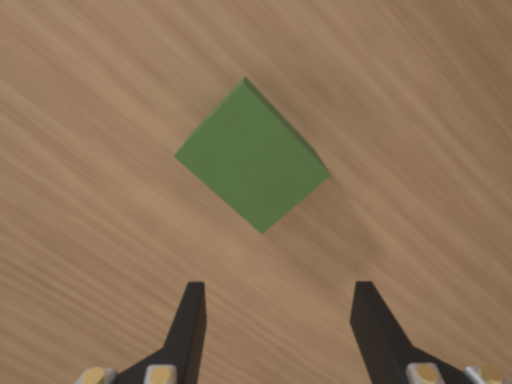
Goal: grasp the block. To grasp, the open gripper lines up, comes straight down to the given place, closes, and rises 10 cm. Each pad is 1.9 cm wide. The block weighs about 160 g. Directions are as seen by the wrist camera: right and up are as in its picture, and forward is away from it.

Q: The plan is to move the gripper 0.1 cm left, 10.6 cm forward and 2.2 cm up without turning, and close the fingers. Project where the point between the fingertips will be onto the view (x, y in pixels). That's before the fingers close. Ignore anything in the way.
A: (266, 216)

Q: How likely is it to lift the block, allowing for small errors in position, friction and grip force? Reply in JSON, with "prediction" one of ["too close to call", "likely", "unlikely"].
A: {"prediction": "unlikely"}
